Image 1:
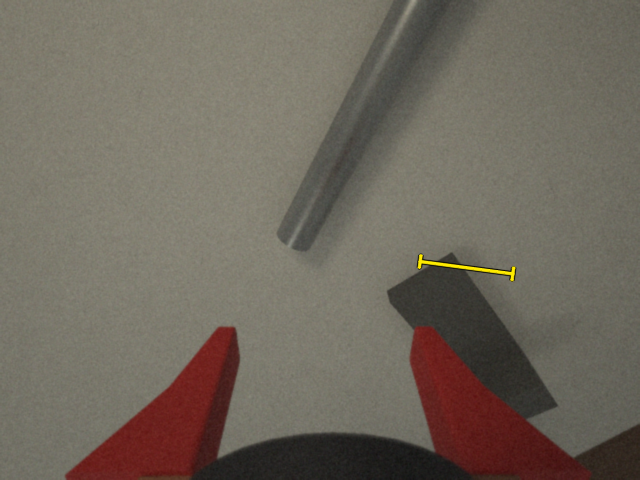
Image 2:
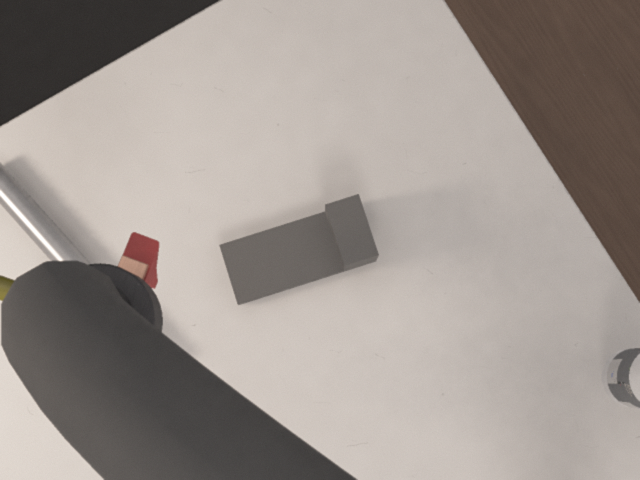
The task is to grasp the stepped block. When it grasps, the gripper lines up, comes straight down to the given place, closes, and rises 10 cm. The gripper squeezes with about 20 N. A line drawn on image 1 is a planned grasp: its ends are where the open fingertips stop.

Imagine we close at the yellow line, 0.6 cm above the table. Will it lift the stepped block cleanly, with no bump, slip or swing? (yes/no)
no
